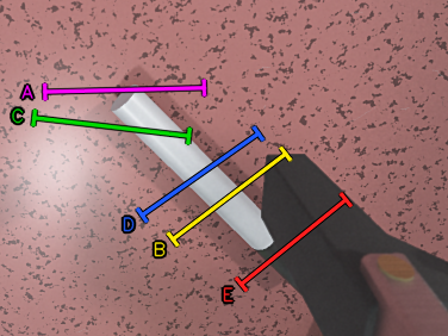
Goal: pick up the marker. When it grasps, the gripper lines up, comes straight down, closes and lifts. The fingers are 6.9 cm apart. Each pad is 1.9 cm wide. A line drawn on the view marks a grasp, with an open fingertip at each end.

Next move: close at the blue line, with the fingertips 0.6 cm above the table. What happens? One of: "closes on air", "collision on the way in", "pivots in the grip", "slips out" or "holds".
holds
